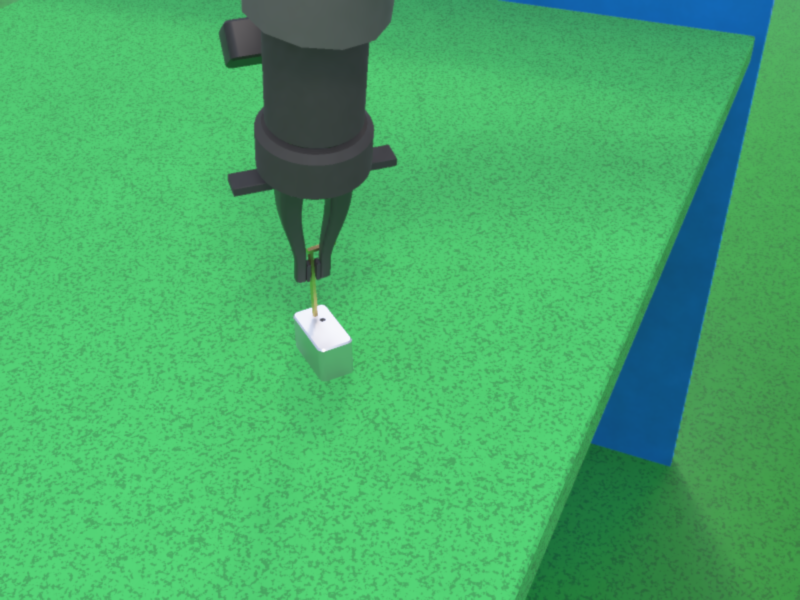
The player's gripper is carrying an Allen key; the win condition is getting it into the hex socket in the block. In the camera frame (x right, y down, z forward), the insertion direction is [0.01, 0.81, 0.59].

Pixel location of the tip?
(315, 315)
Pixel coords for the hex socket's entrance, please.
(322, 319)
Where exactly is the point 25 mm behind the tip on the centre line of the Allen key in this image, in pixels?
(312, 282)
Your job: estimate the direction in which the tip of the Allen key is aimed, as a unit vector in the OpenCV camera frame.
[0.01, 0.82, 0.57]
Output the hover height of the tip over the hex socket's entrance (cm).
0.1
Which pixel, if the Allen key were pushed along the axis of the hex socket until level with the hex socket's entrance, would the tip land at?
(315, 317)
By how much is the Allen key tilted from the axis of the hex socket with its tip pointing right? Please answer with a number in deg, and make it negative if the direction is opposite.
0
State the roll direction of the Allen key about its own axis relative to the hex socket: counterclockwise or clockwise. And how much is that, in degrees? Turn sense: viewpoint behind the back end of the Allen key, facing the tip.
Unclear from this view: somewhere between 23 degrees clockwise and 37 degrees counterclockwise. A closer look or another angle would help.
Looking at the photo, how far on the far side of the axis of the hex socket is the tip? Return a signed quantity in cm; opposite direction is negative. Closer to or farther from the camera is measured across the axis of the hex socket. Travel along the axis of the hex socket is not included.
0.3
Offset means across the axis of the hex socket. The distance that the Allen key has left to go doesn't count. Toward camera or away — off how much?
3 mm away from the camera.
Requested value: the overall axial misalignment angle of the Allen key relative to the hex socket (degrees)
1
